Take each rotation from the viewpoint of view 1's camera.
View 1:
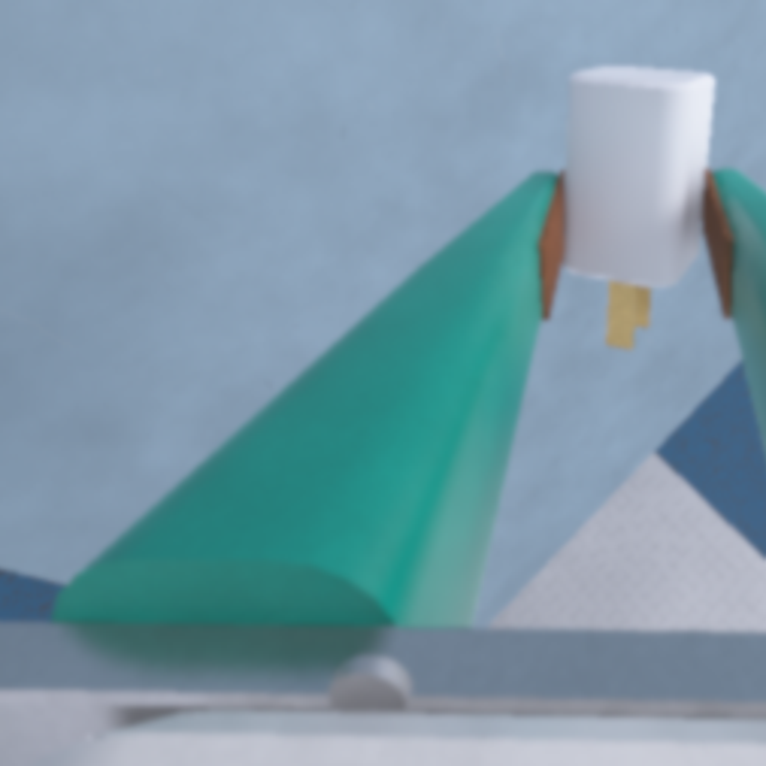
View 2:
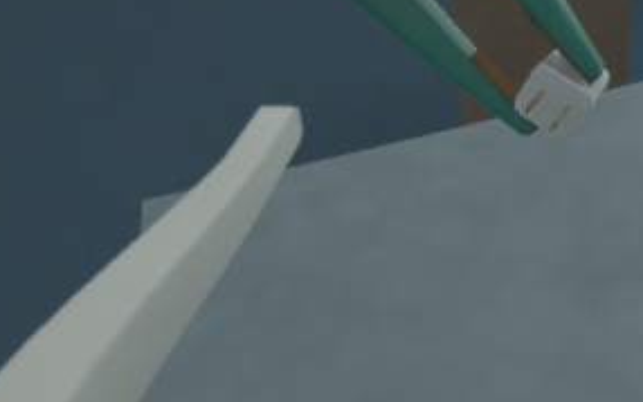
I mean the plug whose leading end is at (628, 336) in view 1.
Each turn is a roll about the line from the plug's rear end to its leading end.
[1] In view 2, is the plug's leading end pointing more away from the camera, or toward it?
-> Toward
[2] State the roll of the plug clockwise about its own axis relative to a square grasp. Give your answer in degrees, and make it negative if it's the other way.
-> 17
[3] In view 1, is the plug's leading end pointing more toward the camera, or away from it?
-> Away
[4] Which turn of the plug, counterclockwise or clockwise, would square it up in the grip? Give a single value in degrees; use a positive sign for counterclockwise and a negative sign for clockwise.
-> 17
